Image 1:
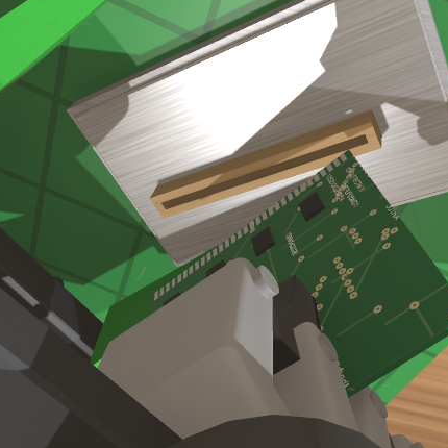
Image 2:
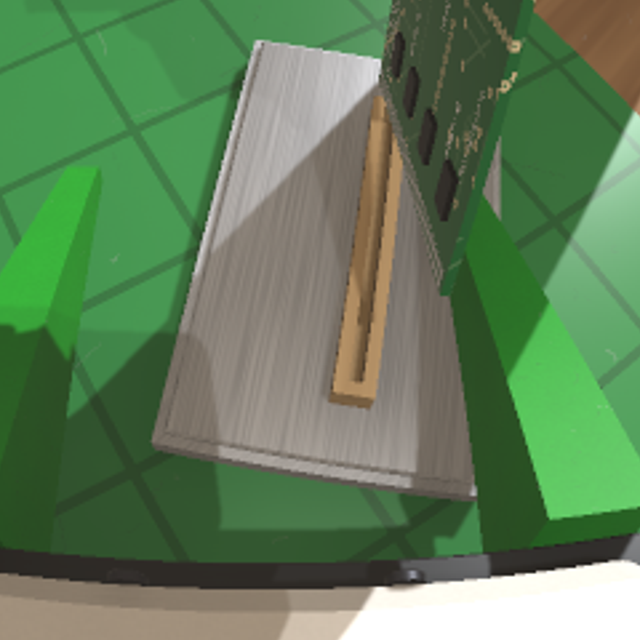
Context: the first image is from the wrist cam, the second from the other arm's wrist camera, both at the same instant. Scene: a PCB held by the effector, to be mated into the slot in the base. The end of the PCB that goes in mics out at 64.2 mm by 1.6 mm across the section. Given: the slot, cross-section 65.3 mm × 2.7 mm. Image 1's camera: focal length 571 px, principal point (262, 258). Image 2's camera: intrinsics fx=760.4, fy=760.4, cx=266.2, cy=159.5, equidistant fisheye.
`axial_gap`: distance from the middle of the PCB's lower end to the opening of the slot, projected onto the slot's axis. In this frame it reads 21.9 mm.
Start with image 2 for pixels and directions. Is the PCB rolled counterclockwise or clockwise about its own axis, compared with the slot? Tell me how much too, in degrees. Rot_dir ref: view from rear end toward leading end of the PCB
Counterclockwise, 11°
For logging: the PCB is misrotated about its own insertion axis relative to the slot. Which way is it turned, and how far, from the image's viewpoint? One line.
counterclockwise 11 degrees
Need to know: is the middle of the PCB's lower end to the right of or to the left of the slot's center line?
Right
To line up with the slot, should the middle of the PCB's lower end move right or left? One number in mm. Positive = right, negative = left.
-2.4
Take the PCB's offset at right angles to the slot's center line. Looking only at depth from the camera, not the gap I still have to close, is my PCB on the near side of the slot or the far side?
It's on the far side.
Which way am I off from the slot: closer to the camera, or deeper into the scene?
Deeper into the scene.
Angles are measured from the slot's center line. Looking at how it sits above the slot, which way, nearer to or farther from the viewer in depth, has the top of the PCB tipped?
Away from the viewer
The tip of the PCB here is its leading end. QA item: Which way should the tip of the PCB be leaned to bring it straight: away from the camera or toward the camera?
The tip should be leaned 20° away from the camera.
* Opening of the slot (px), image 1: (256, 175)
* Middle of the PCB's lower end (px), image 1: (246, 227)
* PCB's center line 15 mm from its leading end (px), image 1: (253, 257)
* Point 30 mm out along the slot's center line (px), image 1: (232, 240)
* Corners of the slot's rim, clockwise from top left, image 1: (161, 202), (364, 134), (367, 143), (166, 209)
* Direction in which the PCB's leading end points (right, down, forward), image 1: [-0.13, -0.51, 0.85]
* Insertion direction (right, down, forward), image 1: [0.18, -0.64, 0.75]
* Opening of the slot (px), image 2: (376, 230)
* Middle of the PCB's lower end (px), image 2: (408, 169)
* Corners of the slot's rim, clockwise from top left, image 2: (384, 106), (396, 108), (363, 382), (348, 380)
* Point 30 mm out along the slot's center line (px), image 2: (401, 143)
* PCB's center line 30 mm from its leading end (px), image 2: (440, 17)
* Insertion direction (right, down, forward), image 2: [-0.03, 0.57, 0.82]
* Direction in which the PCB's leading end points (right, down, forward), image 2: [-0.08, 0.82, 0.57]
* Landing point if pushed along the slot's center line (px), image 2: (389, 229)
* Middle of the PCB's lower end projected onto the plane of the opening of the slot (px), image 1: (262, 181)
